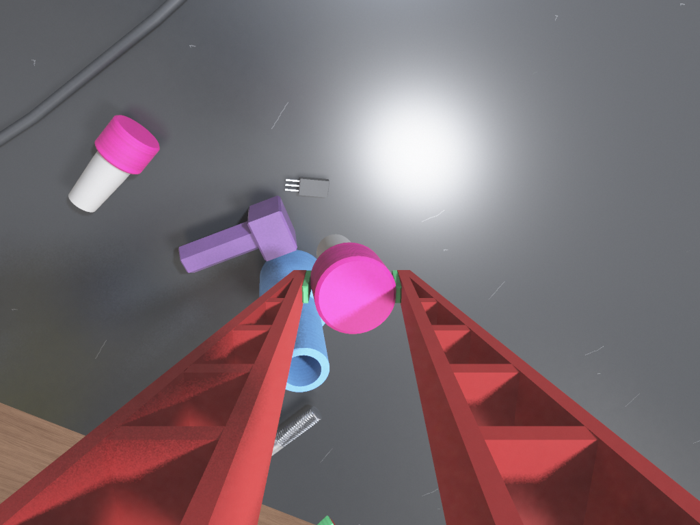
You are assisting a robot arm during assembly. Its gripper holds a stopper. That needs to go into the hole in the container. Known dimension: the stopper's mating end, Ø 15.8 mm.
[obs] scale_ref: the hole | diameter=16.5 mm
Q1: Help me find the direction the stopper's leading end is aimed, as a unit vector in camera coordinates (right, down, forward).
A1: [-0.17, -0.29, 0.94]

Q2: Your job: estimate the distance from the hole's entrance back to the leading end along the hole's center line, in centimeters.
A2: 0.8 cm

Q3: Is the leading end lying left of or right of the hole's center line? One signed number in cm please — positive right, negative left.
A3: 2.0

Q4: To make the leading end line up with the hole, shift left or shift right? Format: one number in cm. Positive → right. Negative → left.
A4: -2.0

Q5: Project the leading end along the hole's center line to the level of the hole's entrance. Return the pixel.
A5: (332, 242)

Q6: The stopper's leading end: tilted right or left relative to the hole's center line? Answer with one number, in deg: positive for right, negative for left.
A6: -1.6

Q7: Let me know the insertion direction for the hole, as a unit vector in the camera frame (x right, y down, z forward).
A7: [-0.16, -0.45, 0.88]

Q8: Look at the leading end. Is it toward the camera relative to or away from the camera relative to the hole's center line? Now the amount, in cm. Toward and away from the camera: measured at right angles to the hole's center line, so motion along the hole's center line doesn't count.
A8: toward, 5.6 cm

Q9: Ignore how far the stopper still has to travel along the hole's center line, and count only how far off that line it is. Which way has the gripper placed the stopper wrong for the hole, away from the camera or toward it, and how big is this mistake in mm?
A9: Toward the camera, 56 mm.

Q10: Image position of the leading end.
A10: (334, 252)

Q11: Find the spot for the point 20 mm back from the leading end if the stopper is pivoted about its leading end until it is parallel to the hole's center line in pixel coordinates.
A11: (343, 280)

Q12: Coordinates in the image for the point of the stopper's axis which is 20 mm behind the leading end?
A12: (343, 269)

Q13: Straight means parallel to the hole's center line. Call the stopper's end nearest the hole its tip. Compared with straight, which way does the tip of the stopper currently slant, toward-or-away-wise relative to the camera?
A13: Away from the camera

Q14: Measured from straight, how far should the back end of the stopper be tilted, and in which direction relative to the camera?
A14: 10.1°, away from the camera

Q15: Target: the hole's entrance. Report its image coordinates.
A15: (301, 371)
